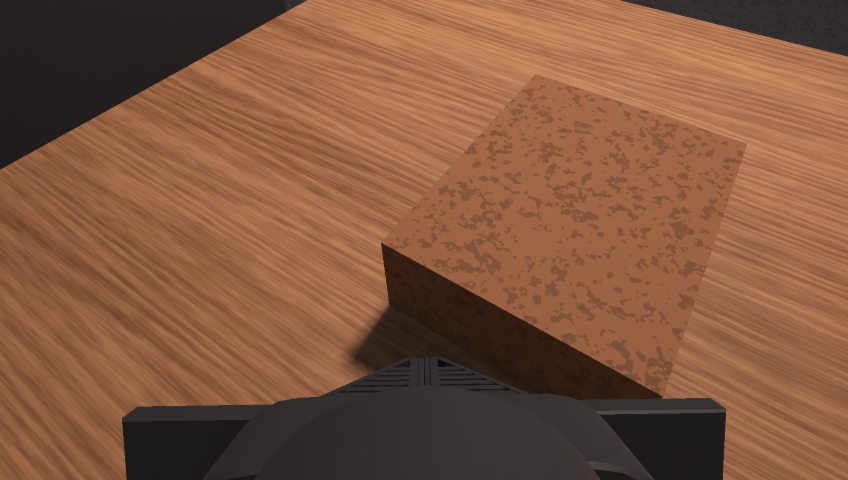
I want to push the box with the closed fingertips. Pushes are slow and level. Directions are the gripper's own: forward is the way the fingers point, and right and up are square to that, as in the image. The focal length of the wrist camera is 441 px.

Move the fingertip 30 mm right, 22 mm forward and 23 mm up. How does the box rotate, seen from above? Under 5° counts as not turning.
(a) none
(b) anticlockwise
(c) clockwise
a
